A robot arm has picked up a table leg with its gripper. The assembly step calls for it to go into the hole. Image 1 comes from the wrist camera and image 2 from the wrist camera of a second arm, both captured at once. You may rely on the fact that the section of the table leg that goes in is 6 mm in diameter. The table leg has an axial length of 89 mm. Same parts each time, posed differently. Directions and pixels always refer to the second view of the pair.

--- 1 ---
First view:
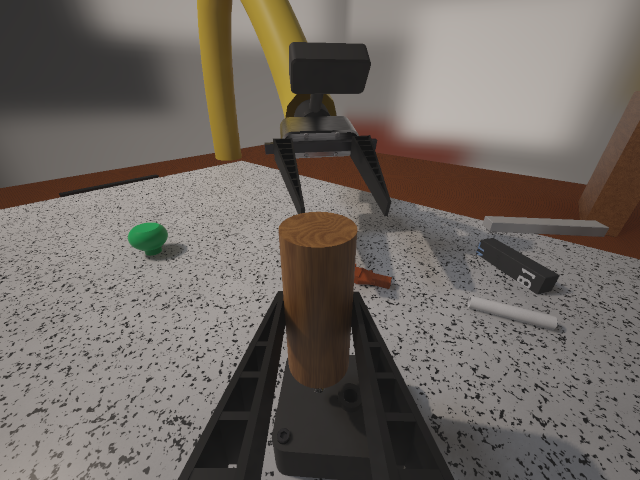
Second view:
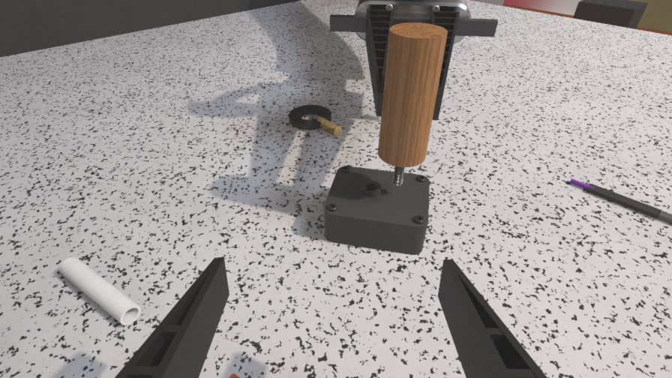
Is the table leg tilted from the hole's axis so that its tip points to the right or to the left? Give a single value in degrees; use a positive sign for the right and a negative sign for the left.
-1

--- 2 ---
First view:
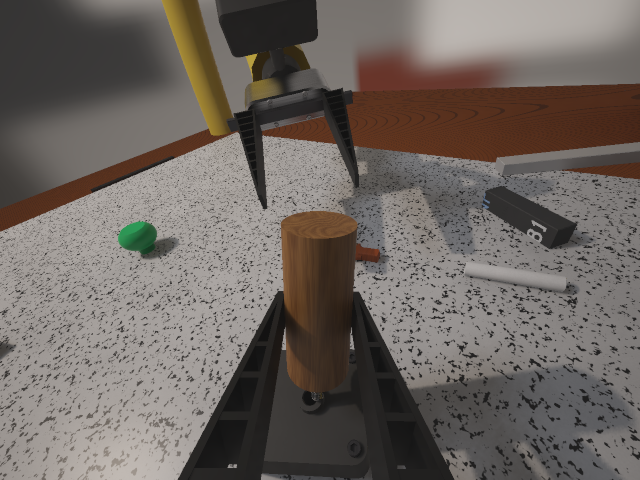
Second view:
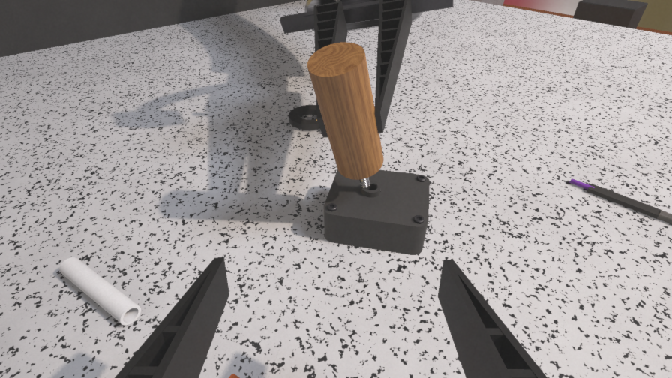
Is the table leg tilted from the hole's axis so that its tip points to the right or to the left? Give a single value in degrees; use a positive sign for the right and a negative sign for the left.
10

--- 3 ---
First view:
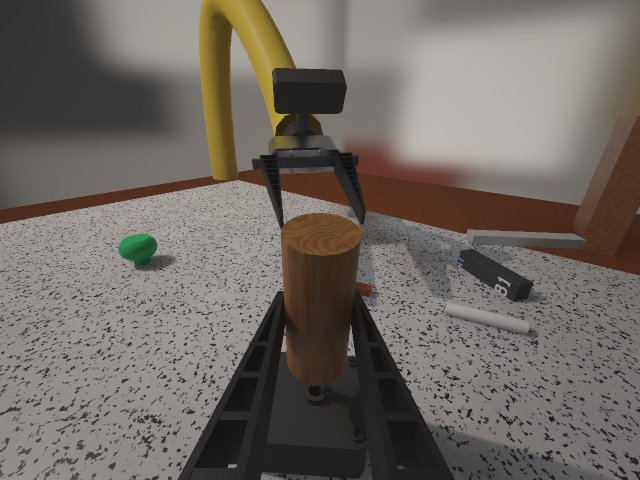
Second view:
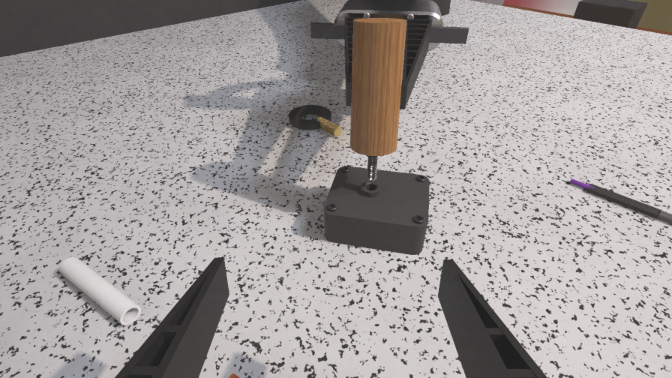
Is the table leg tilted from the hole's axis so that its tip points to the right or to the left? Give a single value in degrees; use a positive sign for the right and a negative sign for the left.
1
